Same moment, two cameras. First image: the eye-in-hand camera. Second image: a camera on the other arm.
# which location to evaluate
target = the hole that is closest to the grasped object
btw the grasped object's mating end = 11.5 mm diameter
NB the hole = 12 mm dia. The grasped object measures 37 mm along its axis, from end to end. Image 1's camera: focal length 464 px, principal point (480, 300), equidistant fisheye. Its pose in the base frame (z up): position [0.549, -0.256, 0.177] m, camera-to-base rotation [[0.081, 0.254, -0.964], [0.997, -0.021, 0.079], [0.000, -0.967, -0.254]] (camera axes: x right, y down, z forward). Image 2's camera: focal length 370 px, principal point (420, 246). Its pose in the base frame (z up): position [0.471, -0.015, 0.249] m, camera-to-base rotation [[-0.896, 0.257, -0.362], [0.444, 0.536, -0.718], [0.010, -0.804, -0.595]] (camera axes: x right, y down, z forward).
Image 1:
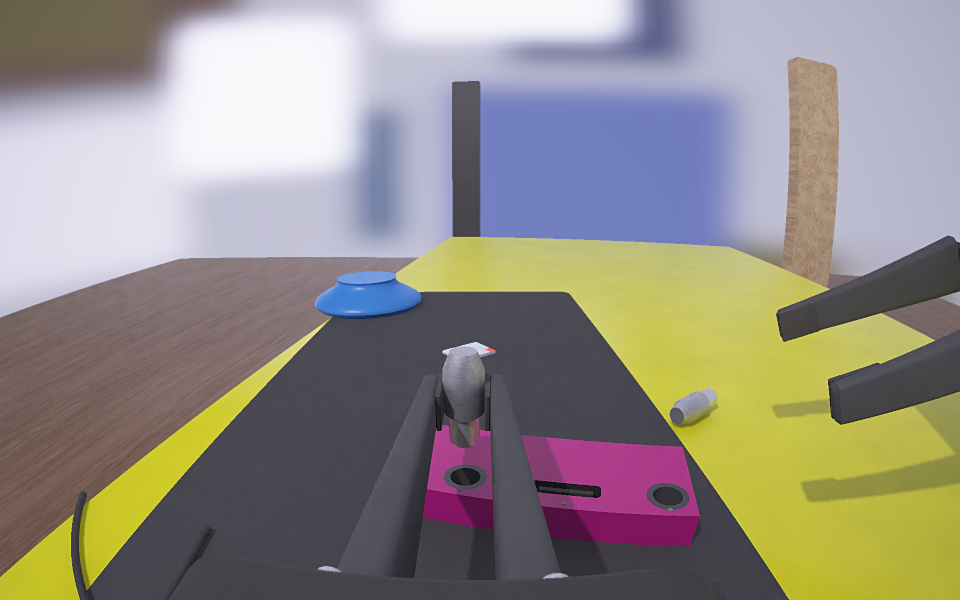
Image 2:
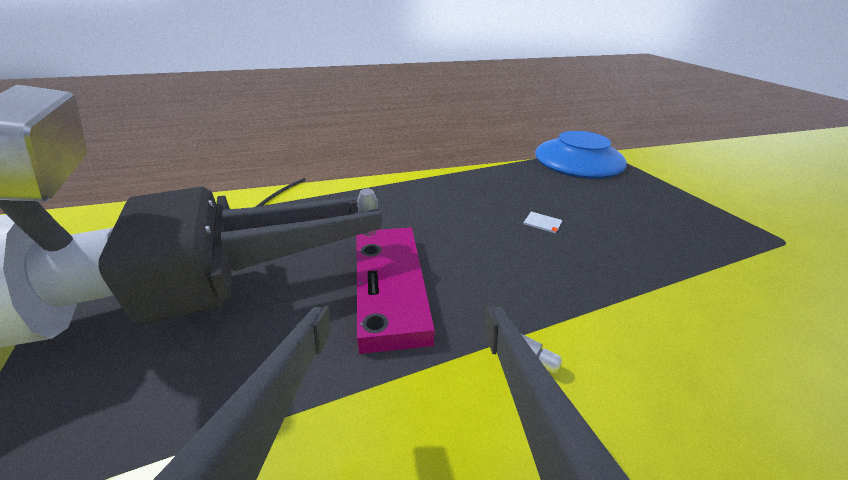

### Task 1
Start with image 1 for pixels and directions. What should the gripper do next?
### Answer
It's lined up and straight, so guide it straight in.
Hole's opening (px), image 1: (465, 476)
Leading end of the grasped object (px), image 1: (464, 442)
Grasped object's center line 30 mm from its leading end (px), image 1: (463, 370)
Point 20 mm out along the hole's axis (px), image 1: (464, 434)
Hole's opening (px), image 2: (371, 249)
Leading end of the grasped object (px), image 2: (370, 233)
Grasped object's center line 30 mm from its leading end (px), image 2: (367, 200)
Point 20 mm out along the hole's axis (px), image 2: (369, 229)
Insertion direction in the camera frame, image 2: [-0.01, 0.80, 0.59]
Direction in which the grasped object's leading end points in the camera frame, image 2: [-0.01, 0.80, 0.59]
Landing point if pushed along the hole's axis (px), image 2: (371, 249)
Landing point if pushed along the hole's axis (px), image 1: (465, 476)
